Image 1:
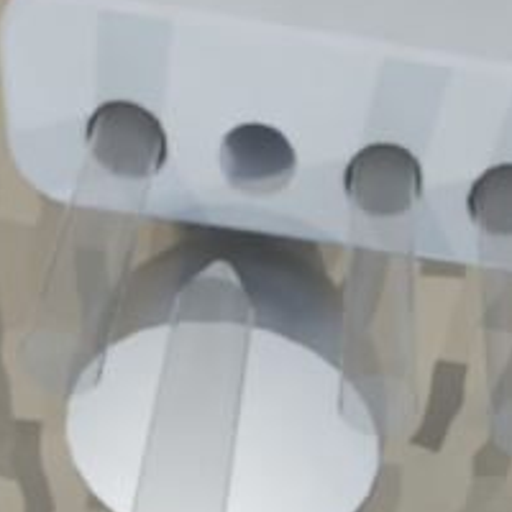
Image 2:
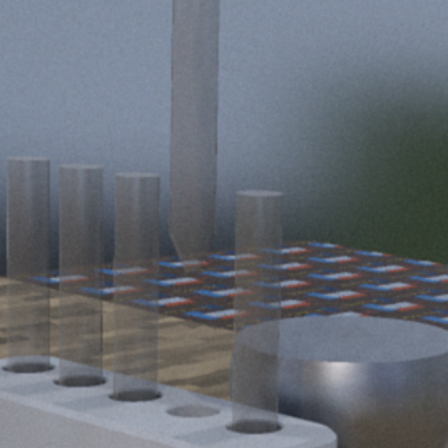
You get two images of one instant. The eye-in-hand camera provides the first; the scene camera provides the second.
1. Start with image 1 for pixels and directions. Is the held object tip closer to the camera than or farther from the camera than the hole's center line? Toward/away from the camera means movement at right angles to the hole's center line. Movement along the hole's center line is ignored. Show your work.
Image 1: tip at (221,268), hole at (256,161)
Image 2: tip at (191,272), hole at (193,410)
Let g be the gap along the axis, d the offset away from image 1's camera, and s the offset to the right in image 1
s ≈ -2.4 mm
In image 1 it looks 14.2 mm out along the axis: 0.5 g + 0.87 d + 0.01 s = 14.2
In image 2 it looks 31.4 mm out along the axis: 0.97 g + 0.16 d + 0.2 s = 31.4
Solving: g = 33.3 mm, d = -2.8 mm
Answer: closer
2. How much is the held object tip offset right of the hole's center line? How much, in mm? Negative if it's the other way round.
-2.4
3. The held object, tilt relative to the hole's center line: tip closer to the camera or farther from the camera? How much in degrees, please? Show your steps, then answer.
Tip at (221,268)
30 mm back along its center line: (196,417)
If it were straight, that would be at (196,417)
The difference has a component of 0.0 px farther from the camera
At about 6.32 px/mm, that's 0.0 / 6.32 = 0.0 mm
Its rear end leans asin(0.0 / 30) = 0° that way
Answer: 0 deg
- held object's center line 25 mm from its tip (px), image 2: (193,164)
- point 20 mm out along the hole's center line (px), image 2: (194,326)
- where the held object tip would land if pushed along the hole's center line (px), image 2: (189,414)
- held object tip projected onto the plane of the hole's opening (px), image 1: (244,140)
